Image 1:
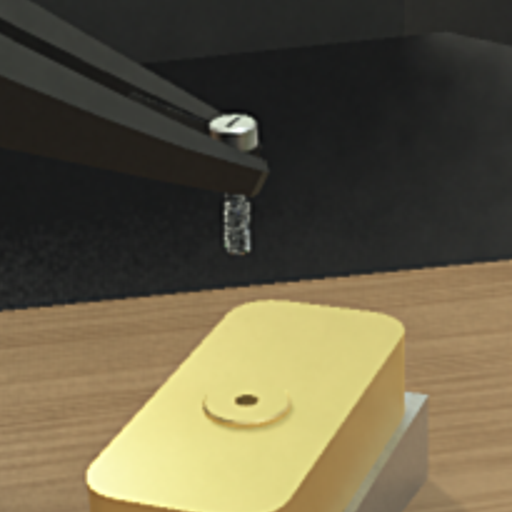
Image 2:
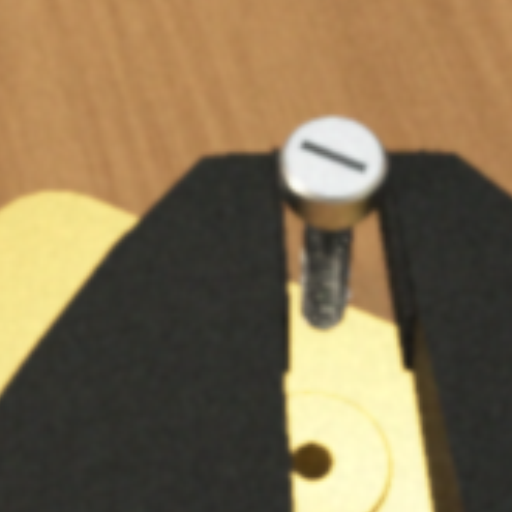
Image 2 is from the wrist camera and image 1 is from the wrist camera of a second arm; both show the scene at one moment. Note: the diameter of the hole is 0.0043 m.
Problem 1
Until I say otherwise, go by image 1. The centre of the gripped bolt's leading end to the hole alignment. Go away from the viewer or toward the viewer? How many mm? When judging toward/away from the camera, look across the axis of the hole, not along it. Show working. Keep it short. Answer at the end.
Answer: Image 1: tip at (238, 249), hole at (246, 400)
Image 2: tip at (322, 311), hole at (312, 461)
Let g be the gap along the axis, d the offset away from image 1's camera, and s the offset to the right in image 1
s ≈ 0.0 mm
In image 1 it looks 25.0 mm out along the axis: 0.88 g + 0.47 d = 25.0
In image 2 it looks 0.0 mm across the axis (right is positive): -1.0 d - 0.03 s = 0.0
Solving: g = 28.4 mm, d = 0.0 mm
Answer: 0.0 mm
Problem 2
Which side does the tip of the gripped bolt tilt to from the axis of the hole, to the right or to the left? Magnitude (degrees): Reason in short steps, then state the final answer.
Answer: Tip at (238, 249)
20 mm back along its center line: (233, 136)
If it were straight, that would be at (232, 136)
The difference has a component of 0.6 px to the right
At about 6.21 px/mm, that's 0.6 / 6.21 = 0.1 mm
Its tail end leans asin(0.1 / 20) = 0° that way
Answer: 0°
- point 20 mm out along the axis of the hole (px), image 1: (241, 295)
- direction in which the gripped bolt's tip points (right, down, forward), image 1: [0.07, 0.91, 0.40]
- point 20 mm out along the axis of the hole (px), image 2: (319, 360)
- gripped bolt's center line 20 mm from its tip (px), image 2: (332, 174)
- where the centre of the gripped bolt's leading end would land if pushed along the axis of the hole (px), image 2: (311, 461)
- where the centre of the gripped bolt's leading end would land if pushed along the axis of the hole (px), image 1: (246, 400)
